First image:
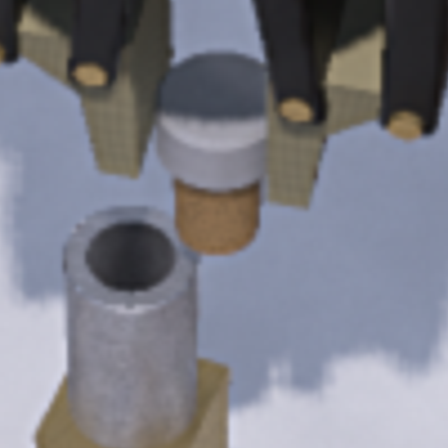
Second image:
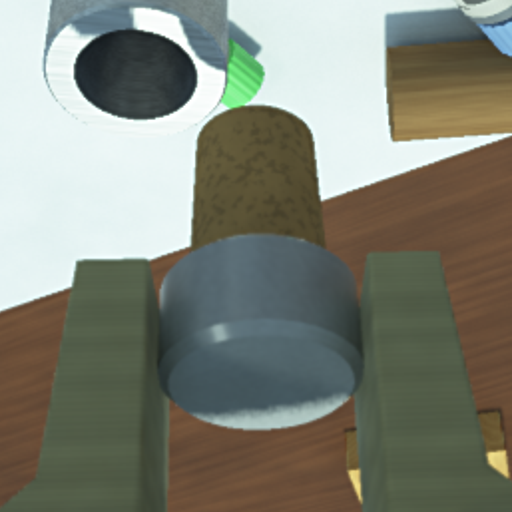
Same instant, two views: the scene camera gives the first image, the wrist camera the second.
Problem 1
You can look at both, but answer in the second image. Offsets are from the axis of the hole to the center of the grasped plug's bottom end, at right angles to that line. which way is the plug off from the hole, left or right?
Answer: right

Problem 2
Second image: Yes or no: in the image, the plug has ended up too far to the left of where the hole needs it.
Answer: No

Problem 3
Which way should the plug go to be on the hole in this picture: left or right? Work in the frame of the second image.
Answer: left

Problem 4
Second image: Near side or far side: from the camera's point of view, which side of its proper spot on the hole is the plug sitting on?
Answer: Near side

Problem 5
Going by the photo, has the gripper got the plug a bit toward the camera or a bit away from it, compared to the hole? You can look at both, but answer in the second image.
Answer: A bit toward the camera, 1.5 mm.
